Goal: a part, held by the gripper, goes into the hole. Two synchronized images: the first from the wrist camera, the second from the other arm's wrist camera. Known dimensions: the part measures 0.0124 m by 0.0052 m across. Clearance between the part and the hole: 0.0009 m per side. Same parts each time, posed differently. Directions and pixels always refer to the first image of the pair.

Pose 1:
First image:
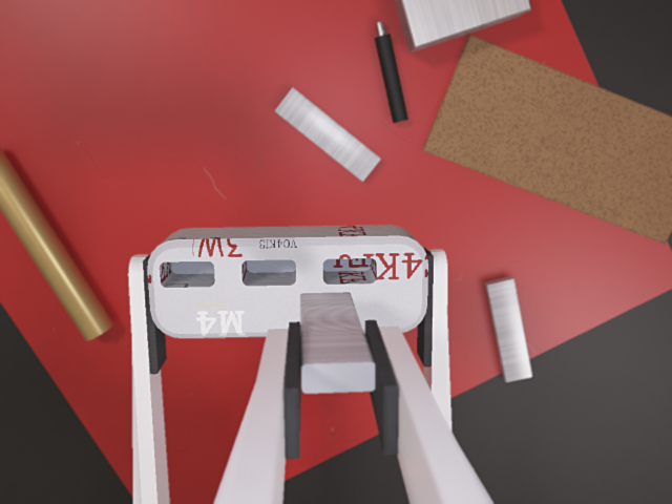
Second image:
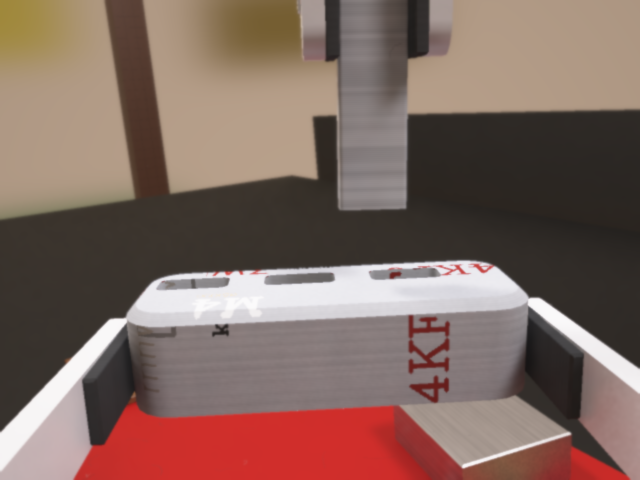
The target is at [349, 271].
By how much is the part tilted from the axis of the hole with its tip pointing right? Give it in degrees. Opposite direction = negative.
-1

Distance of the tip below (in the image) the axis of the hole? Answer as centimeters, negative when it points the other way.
0.41

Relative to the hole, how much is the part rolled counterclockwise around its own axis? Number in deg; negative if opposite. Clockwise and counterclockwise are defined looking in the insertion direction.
0
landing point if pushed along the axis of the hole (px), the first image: [323, 287]

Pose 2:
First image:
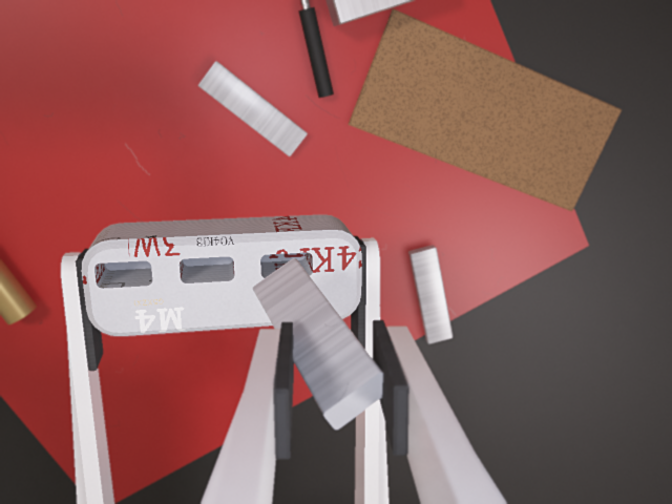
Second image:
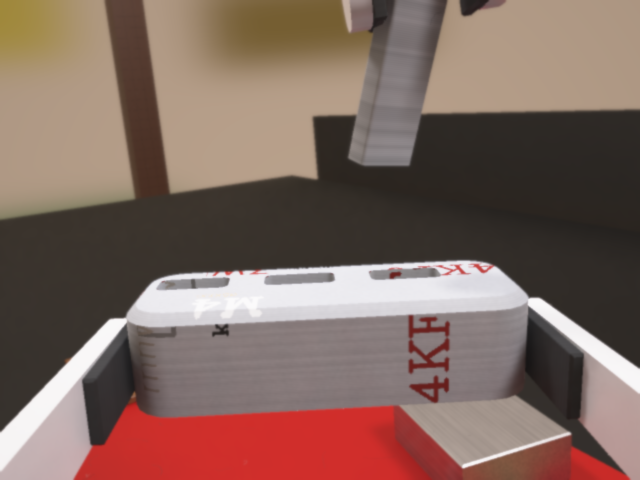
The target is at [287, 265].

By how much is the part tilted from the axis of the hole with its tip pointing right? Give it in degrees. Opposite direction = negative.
-9

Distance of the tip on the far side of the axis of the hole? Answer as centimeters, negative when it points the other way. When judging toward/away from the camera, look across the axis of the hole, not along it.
-0.51

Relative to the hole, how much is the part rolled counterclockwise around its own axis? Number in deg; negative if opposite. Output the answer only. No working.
31
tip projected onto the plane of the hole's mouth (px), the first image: [271, 251]

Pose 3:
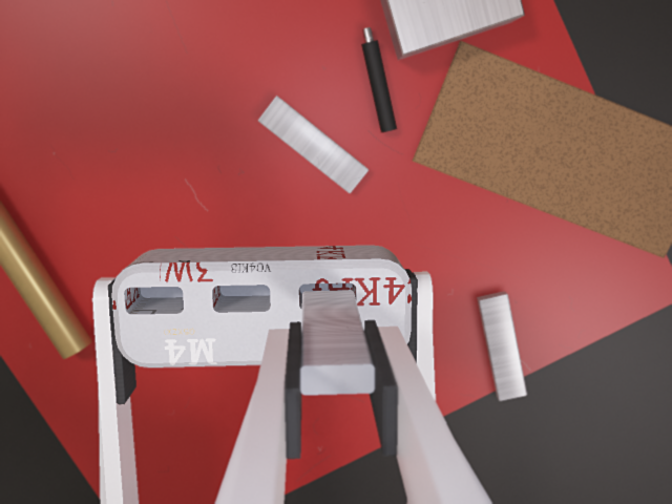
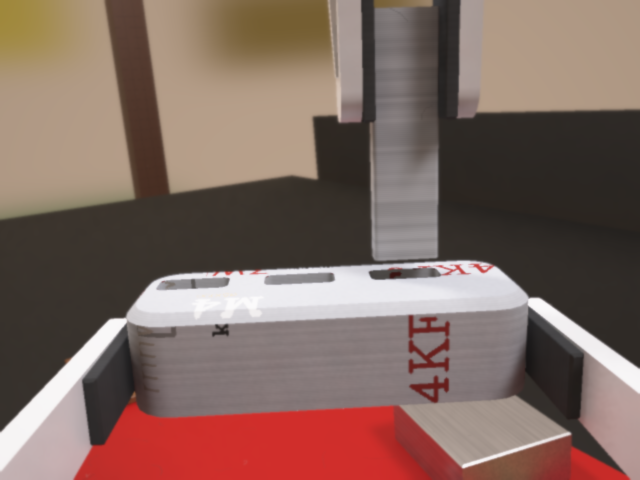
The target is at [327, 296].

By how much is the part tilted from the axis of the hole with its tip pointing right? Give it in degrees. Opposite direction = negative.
0

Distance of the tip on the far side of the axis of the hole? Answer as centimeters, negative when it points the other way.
0.00

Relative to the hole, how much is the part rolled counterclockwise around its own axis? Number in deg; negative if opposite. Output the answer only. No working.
0
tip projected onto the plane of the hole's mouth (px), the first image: [327, 296]

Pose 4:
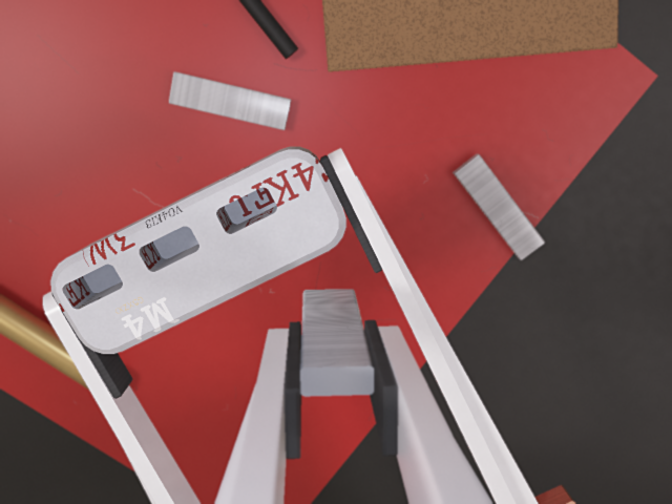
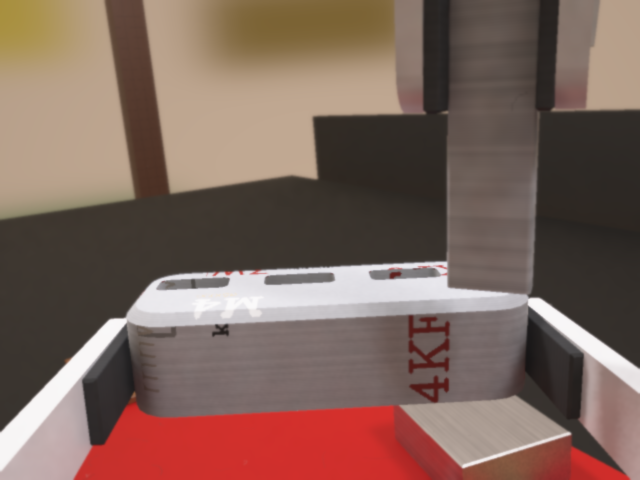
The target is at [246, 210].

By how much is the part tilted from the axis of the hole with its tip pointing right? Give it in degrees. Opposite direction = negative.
0

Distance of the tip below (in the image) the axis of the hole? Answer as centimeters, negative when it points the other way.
2.09

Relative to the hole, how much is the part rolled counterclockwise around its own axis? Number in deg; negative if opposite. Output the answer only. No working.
-25
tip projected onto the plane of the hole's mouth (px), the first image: [328, 293]

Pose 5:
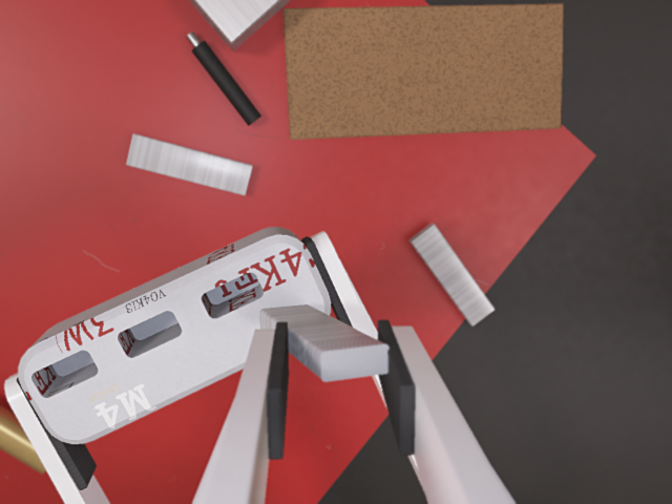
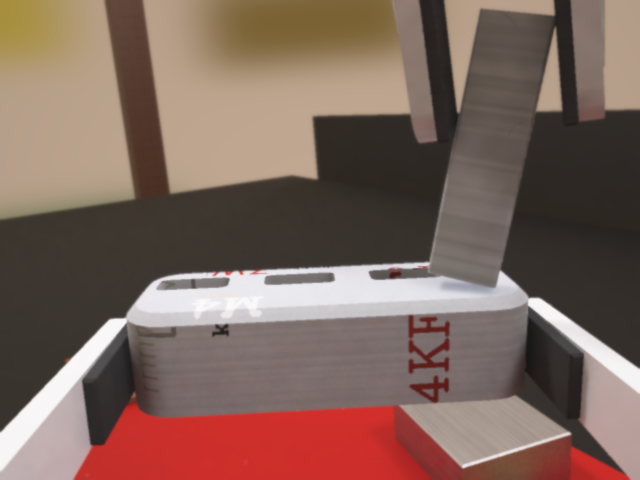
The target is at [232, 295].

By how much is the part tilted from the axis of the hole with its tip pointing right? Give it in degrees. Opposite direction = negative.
-10

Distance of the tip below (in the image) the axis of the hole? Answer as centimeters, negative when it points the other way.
0.53

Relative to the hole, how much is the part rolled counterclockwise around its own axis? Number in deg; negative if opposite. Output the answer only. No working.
-23
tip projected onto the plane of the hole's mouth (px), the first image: [284, 315]

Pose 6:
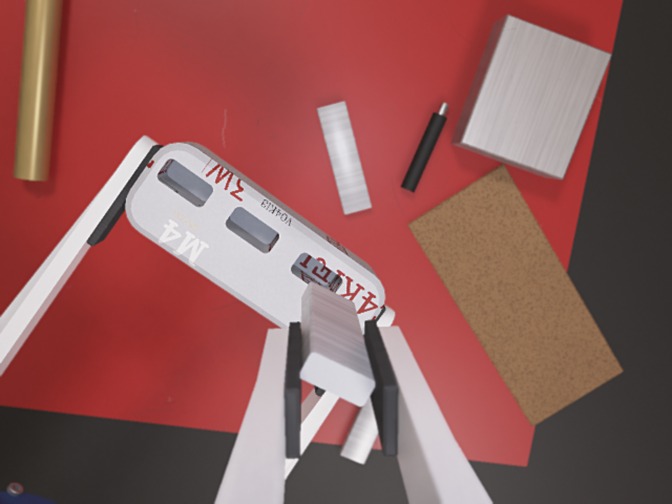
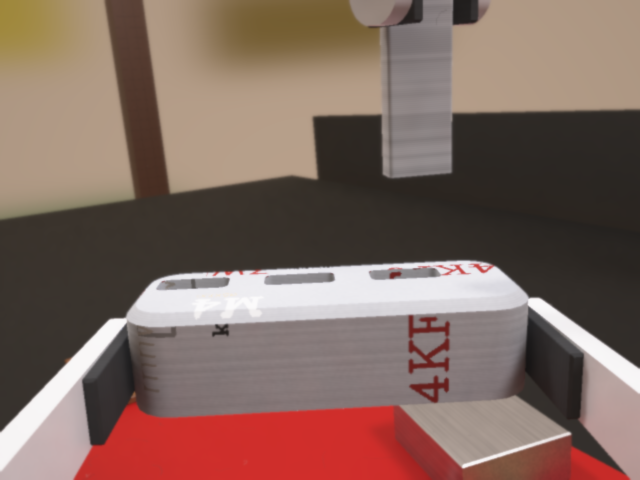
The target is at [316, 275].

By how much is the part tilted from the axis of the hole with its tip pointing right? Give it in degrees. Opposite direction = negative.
2

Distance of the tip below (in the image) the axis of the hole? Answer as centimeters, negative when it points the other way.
0.18

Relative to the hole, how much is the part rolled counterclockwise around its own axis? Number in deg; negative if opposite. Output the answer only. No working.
9
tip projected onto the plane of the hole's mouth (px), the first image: [323, 281]
